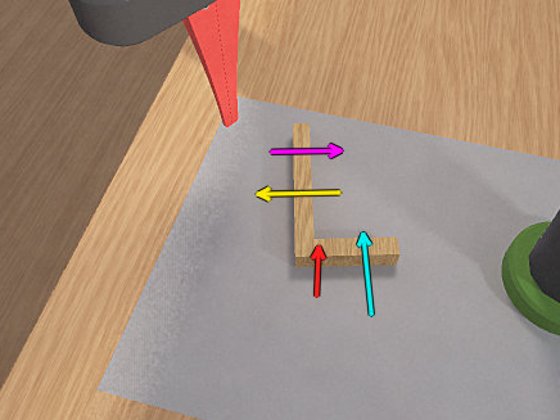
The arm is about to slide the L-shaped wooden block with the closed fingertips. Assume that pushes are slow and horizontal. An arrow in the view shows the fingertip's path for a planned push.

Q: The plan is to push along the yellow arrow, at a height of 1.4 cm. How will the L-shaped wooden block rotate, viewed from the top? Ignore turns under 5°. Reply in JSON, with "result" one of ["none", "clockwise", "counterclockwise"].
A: {"result": "counterclockwise"}
